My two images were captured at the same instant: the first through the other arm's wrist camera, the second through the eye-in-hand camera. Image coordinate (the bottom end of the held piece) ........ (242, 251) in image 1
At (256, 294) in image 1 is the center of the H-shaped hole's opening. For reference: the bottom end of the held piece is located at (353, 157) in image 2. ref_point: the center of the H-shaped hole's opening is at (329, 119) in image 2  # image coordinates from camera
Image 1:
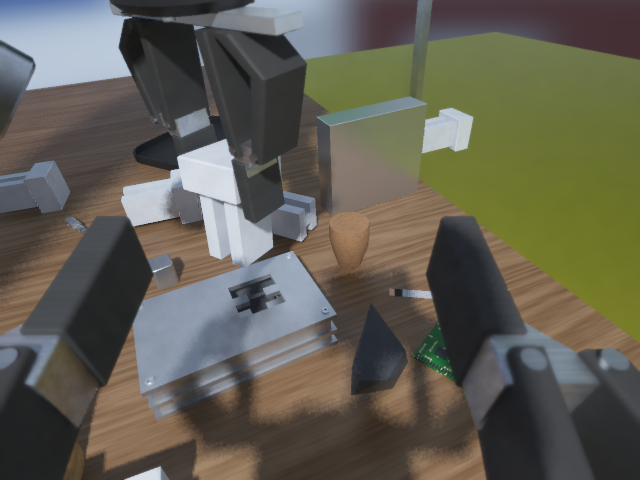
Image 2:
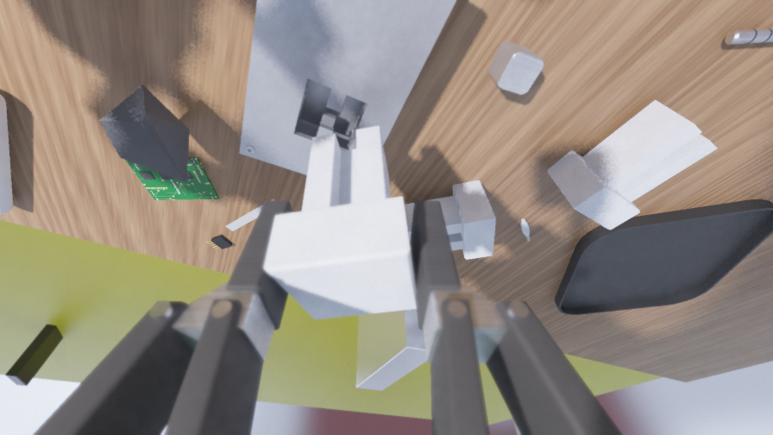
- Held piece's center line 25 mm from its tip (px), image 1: (238, 217)
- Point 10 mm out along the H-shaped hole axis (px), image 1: (254, 284)
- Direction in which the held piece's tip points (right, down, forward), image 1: [0.00, 0.86, 0.52]
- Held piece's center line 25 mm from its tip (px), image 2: (353, 196)
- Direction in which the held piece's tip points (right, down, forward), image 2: [-0.05, -0.78, 0.62]
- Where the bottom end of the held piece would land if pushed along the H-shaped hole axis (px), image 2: (356, 128)
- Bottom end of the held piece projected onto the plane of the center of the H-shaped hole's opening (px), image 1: (249, 282)

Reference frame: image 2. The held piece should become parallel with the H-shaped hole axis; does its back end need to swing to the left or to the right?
Left

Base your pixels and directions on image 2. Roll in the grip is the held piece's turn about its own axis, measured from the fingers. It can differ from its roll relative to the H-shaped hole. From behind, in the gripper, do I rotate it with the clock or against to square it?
with

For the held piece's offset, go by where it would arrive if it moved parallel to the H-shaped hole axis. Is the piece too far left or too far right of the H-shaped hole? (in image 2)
right

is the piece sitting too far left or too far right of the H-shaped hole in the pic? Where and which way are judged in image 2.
too far right

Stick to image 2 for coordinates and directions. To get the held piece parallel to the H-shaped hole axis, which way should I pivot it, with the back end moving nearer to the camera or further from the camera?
Nearer

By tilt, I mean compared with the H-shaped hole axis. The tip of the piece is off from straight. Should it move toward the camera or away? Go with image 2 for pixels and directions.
away

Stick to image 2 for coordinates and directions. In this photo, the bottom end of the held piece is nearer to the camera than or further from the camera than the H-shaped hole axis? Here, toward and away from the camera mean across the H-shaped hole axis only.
Further

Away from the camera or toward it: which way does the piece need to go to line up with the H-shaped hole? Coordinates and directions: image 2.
toward

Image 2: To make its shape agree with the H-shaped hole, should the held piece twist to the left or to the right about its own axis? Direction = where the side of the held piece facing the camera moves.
Right

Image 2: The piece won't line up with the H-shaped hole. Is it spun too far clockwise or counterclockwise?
It's spun 33° too far counterclockwise.
